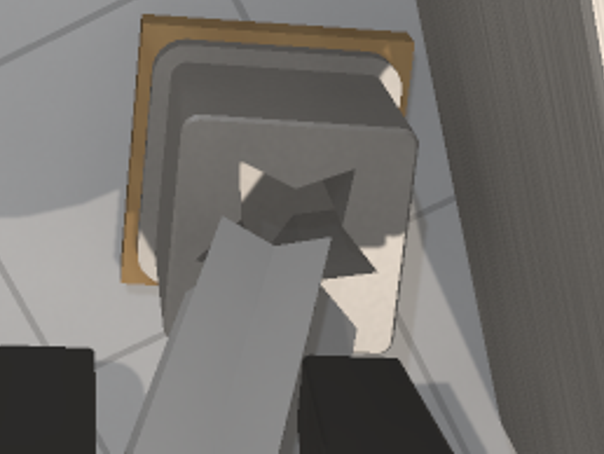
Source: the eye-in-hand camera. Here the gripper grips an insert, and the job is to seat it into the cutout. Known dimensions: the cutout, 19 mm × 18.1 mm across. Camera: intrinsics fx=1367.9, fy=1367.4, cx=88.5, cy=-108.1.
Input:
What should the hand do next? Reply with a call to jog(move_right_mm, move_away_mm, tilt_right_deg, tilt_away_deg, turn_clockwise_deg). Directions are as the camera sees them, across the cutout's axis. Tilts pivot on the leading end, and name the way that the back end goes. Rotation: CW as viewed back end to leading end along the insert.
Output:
jog(3.2, -1.3, 20, -5, 2)

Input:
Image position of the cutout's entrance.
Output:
(289, 238)

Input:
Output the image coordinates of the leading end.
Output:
(271, 287)

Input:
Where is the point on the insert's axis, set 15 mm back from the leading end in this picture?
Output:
(240, 392)

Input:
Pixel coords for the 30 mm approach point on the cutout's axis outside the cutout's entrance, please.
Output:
(345, 404)

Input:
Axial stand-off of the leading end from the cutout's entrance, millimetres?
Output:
6.1 mm

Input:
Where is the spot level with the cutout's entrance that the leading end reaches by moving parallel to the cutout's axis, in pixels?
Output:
(263, 258)
